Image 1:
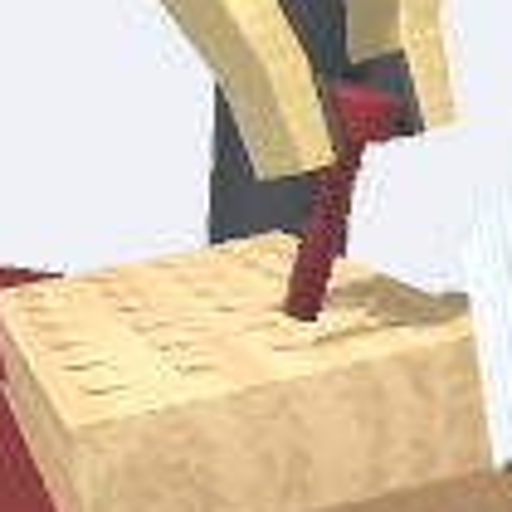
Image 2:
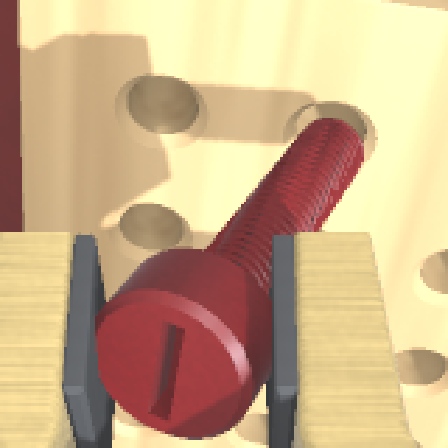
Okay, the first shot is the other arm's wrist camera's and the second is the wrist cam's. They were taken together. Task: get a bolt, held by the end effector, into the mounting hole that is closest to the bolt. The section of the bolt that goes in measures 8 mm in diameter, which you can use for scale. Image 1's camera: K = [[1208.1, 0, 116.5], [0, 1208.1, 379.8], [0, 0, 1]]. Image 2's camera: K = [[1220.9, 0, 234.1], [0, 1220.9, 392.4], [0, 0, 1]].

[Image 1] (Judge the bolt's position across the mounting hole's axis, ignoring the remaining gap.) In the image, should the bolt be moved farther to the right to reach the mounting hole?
No
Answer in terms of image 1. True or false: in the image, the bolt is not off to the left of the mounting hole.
True
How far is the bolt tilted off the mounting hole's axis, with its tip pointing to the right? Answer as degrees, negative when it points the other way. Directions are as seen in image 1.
-21
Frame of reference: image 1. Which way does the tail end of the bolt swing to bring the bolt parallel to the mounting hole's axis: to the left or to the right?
left
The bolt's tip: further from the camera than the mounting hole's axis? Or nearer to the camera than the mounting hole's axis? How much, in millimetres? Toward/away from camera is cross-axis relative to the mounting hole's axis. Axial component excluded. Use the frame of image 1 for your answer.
3.9 mm nearer
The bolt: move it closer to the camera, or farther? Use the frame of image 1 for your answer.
Farther
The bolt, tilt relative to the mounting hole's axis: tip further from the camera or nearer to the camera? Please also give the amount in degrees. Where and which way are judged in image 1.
5 degrees further
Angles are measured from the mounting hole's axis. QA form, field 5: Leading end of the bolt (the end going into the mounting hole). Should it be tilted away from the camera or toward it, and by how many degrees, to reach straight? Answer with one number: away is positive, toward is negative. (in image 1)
-5°
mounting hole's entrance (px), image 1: (295, 342)
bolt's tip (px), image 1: (299, 314)
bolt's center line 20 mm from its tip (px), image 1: (325, 219)
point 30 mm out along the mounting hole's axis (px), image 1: (276, 197)
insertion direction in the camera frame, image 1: [0.17, 0.94, 0.29]
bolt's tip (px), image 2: (332, 149)
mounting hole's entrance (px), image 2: (329, 138)
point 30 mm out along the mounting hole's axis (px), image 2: (317, 329)
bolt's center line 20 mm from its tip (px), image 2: (269, 233)
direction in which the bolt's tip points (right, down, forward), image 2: [0.37, -0.57, 0.74]
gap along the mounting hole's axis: 6.8 mm
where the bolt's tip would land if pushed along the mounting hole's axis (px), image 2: (334, 110)
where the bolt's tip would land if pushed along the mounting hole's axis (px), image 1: (303, 347)
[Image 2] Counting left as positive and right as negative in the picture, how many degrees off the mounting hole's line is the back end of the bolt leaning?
17°
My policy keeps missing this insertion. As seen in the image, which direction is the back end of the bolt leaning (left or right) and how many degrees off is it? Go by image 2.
Left, 17 degrees
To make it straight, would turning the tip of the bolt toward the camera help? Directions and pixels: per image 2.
Yes
